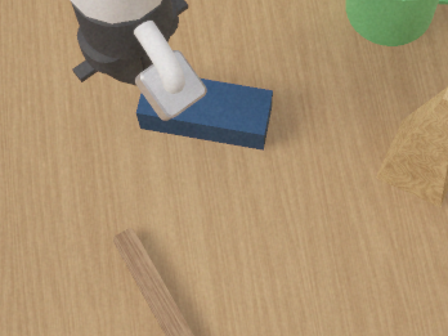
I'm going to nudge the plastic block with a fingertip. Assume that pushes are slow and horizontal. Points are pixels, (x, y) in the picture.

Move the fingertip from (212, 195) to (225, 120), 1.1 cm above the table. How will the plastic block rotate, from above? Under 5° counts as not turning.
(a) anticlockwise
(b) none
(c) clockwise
a
